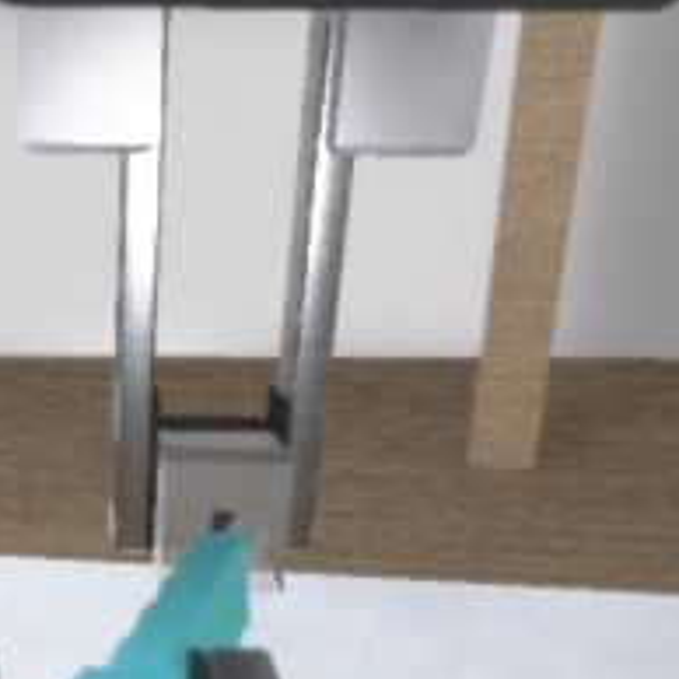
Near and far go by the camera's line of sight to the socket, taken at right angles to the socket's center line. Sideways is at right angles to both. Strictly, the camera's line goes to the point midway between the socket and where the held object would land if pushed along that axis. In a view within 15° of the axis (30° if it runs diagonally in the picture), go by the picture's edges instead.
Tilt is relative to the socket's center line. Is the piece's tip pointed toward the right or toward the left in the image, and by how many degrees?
Toward the right, 17.4°
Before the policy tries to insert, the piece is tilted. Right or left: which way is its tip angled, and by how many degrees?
Right, 17.4 degrees
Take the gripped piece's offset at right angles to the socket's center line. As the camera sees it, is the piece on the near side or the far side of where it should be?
the near side
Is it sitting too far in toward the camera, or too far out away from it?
Too far in toward the camera
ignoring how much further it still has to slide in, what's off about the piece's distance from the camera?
it's too close
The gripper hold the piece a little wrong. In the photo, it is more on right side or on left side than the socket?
Right side
